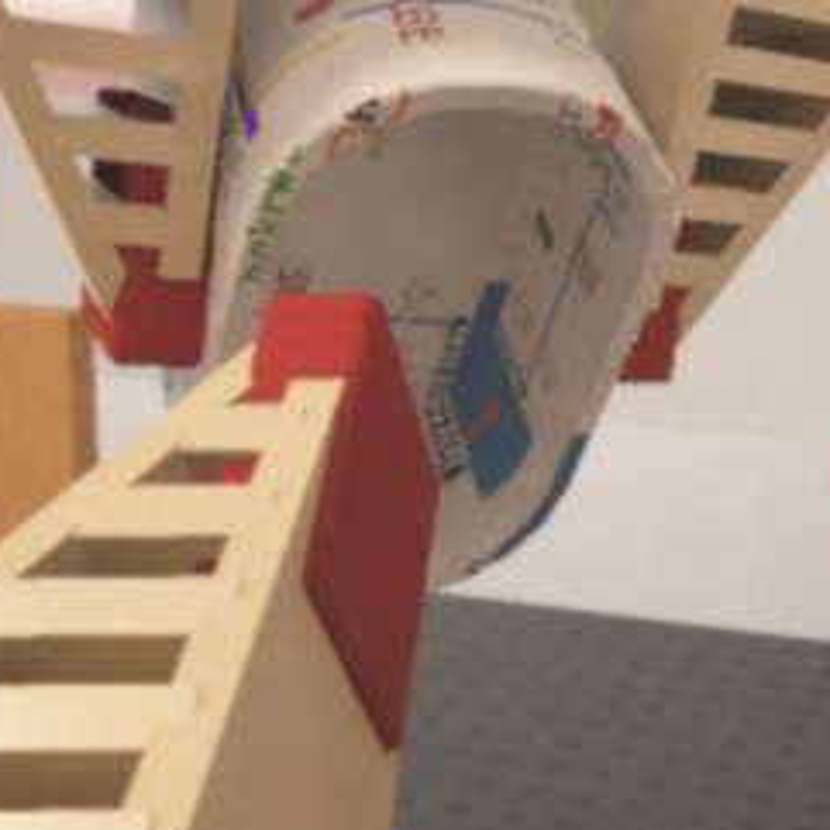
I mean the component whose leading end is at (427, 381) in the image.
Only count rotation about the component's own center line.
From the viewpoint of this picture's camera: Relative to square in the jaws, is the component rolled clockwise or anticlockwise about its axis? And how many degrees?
0 degrees
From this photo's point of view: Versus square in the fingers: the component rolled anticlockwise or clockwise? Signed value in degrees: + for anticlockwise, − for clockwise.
0
